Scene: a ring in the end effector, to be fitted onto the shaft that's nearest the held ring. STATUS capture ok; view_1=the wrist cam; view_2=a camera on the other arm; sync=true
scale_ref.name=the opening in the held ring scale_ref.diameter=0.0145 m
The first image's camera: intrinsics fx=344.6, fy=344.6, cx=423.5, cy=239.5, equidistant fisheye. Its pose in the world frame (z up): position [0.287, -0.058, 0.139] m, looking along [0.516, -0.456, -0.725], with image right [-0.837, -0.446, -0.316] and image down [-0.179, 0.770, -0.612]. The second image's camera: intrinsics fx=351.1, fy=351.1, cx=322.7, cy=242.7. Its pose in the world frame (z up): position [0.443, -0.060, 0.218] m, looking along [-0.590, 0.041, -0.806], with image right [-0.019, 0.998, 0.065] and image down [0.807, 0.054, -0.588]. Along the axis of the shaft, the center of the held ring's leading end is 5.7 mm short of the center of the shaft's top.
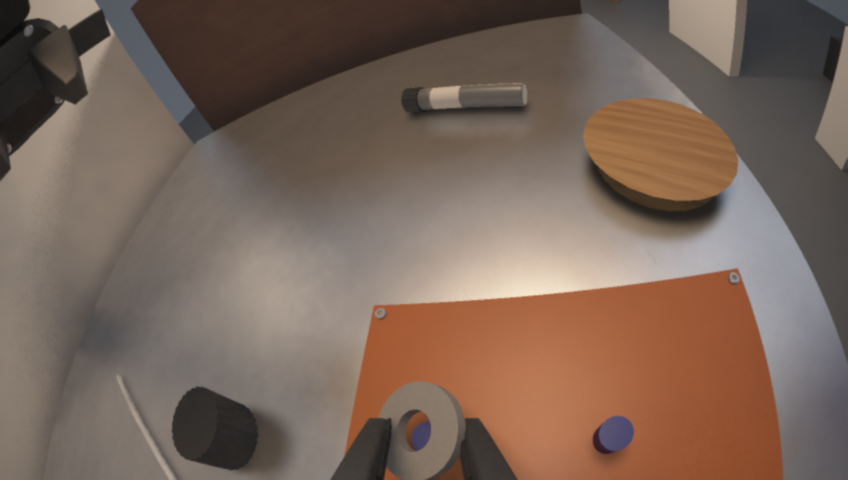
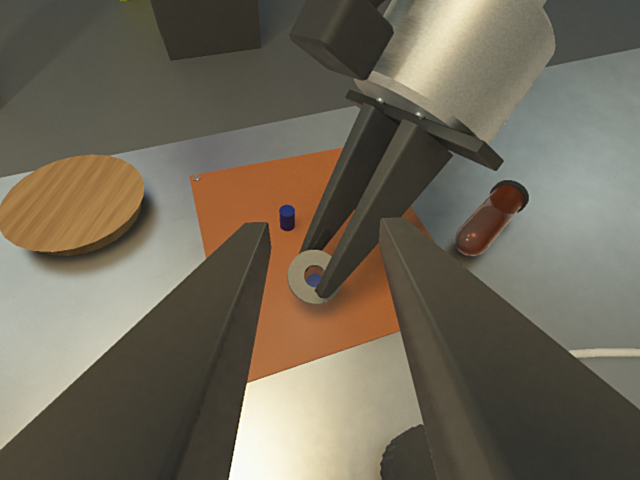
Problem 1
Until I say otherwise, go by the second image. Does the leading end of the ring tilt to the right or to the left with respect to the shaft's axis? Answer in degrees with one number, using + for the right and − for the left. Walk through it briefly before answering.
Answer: Leading end at [313, 277]
10 mm back along its center line: [317, 274]
If it were straight, that would be at [314, 269]
The difference has a component of 3.1 px to the right
At about 1.65 px/mm, that's 3.1 / 1.65 = 1.9 mm
Its back end leans asin(1.9 / 10) = 11° that way, so its leading end points to the left
Final answer: -11

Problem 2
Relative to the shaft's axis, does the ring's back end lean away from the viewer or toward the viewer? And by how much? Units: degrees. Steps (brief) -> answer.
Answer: Leading end at [313, 277]
10 mm back along its center line: [317, 274]
If it were straight, that would be at [314, 269]
The difference has a component of 3.8 px toward the viewer
At about 1.41 px/mm, that's 3.8 / 1.41 = 2.7 mm
Its back end leans asin(2.7 / 10) = 16° that way, so its leading end points away from the viewer
Final answer: toward, 16°

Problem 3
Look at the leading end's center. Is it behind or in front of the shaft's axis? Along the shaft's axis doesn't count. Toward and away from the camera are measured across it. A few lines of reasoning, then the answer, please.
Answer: The second image: leading end at [313, 277], shaft at [315, 281]
The first image: leading end at [422, 431], shaft at [427, 437]
Let g be the gap along the axis, d the offset away from the second image's camera, and s the offset to the right in the second image
s ≈ -1.1 mm
In the second image it looks 2.2 mm out along the axis: 0.5 g + 0.87 d = 2.2
In the first image it looks 2.4 mm out along the axis: 0.33 g - 0.94 d + 0.13 s = 2.4
Solving: g = 5.7 mm, d = -0.7 mm
Final answer: in front

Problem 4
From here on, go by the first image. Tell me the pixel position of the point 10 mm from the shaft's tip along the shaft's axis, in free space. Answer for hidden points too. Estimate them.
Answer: [418, 433]

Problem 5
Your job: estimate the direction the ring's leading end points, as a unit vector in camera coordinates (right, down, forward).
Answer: [0.61, 0.49, 0.62]

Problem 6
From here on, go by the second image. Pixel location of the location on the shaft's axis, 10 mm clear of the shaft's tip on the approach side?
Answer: [315, 273]

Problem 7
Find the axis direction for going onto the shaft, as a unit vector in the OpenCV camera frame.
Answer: [-0.07, 0.59, 0.81]

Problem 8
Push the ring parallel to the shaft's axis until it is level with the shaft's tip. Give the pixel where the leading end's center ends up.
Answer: [313, 282]

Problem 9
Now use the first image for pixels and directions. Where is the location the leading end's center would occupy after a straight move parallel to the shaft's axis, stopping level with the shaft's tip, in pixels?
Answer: [427, 434]
